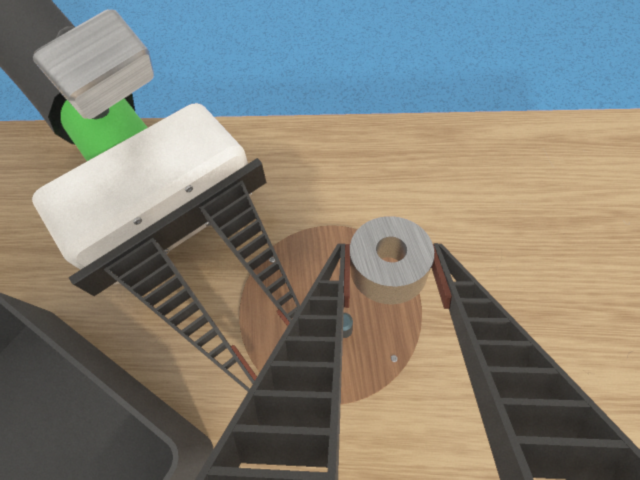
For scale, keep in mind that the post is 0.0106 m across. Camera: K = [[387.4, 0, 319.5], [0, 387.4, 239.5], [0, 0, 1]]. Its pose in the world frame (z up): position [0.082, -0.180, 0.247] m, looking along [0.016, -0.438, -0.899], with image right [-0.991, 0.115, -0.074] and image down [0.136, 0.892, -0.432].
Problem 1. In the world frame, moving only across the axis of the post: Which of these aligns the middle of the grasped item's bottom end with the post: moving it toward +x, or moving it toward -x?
+x
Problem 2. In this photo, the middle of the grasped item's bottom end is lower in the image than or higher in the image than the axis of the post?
Higher
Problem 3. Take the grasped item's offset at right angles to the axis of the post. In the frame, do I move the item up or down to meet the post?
down
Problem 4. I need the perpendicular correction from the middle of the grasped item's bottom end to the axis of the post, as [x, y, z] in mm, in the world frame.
[20.5, 2.2, 0.0]
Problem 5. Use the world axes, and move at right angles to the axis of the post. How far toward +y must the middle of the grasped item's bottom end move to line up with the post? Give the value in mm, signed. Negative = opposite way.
2
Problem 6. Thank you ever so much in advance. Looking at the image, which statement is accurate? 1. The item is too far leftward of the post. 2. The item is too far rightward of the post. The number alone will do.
2
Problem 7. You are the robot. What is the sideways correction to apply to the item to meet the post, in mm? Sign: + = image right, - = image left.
-20 mm
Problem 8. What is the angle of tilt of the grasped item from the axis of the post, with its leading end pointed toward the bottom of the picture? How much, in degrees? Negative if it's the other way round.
8.5
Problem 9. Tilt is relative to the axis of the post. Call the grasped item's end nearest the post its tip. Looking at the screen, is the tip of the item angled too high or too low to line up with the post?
Too low
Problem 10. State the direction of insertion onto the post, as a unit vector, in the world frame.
[0.00, 0.00, -1.00]
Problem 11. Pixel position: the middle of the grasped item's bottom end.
(388, 269)
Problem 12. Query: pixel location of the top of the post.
(343, 320)
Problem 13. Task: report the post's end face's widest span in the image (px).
13 px
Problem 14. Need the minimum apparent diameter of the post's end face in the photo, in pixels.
13 px
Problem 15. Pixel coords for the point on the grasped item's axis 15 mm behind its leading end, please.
(391, 250)
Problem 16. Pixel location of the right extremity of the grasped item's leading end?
(427, 268)
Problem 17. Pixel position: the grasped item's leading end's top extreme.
(385, 238)
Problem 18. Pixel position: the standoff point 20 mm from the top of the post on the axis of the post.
(342, 311)
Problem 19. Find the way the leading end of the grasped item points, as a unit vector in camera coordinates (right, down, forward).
[0.07, 0.56, 0.82]
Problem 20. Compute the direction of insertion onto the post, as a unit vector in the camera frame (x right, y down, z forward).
[0.07, 0.43, 0.90]
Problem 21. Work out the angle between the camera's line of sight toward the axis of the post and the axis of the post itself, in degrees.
13.9°
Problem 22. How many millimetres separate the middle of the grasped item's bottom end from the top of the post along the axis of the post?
Hard to tell from nearly end-on: about 57 to 81 mm. A look from the side would settle it.
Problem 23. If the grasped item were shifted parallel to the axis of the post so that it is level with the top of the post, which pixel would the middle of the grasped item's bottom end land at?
(378, 312)
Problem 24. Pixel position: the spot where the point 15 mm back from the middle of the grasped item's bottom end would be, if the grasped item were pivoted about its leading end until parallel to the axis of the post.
(391, 255)
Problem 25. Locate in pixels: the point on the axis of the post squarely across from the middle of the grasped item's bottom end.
(340, 281)
